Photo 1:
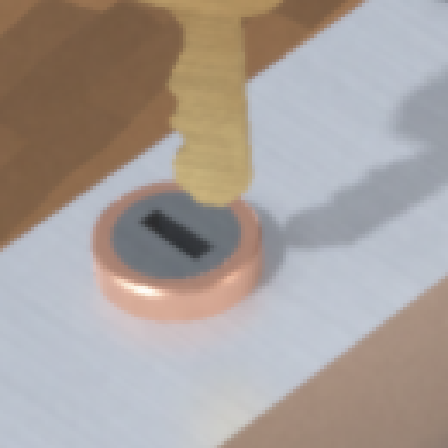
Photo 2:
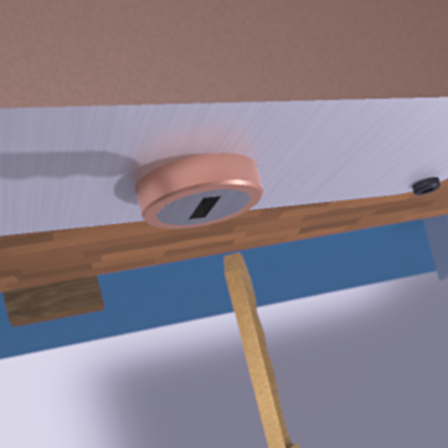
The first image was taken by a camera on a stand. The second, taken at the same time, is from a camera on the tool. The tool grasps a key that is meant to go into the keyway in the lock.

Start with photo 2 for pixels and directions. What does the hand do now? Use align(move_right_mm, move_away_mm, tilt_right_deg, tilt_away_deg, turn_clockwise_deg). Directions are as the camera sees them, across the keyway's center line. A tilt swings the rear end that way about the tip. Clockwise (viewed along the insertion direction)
align(-2.5, 6.4, 0, 0, 30)
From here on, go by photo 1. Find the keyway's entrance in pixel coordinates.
(176, 234)
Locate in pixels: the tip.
(214, 198)
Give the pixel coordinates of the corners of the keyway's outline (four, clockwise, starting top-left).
(138, 222), (156, 209), (214, 247), (196, 260)
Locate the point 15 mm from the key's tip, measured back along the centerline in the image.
(205, 97)
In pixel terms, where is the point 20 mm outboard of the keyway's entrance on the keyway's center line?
(164, 102)
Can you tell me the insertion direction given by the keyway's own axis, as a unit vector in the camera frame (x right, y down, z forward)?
[-0.05, 0.71, 0.70]
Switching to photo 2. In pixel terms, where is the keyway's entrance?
(204, 207)
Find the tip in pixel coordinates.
(233, 255)
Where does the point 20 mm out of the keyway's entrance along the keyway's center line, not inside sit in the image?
(235, 332)
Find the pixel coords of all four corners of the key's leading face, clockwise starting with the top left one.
(224, 256), (238, 252), (242, 255), (227, 259)
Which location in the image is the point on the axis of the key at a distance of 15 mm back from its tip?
(258, 356)
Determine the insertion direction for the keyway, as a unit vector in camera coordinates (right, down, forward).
[-0.25, -0.97, 0.06]
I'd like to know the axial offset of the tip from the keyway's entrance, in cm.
1.0 cm
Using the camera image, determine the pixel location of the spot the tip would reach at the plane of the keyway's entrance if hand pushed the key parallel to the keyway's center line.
(216, 190)
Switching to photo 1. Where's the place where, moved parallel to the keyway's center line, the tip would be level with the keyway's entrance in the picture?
(219, 263)
